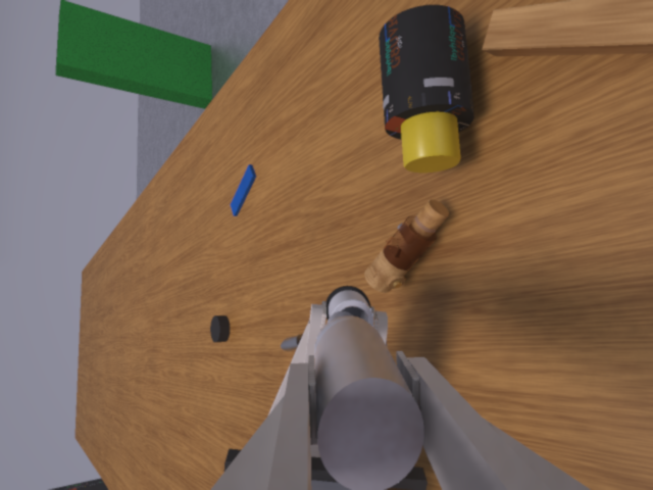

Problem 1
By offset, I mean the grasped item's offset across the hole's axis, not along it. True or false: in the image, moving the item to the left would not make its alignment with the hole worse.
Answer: False
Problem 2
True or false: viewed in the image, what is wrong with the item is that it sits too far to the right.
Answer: False
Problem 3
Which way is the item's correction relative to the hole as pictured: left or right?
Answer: Right
